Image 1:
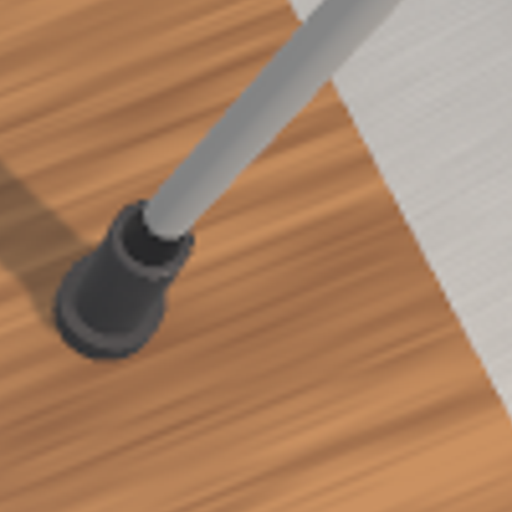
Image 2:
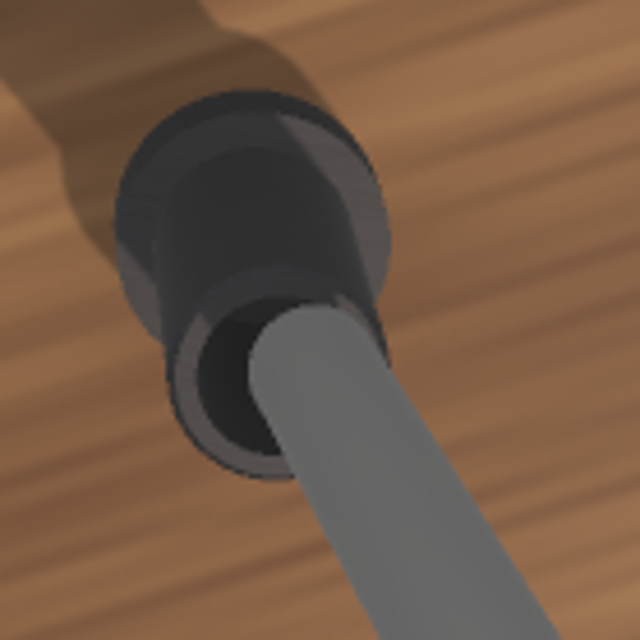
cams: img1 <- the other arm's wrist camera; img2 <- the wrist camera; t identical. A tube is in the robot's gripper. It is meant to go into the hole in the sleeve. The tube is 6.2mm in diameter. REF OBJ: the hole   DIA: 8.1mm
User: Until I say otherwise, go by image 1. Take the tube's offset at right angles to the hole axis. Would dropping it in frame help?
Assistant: Yes
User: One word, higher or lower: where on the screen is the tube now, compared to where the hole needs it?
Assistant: higher
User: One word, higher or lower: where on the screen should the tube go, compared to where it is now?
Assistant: lower
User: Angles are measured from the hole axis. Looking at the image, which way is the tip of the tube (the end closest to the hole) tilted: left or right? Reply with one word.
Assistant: left
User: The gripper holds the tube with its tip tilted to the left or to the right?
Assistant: The tip is tilted to the left.
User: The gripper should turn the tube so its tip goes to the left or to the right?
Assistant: So the tip goes to the right.
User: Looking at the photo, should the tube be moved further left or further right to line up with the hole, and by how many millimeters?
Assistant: Further left, 1.2 mm
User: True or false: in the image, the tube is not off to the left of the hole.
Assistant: True
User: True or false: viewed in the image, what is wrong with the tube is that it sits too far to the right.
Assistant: True
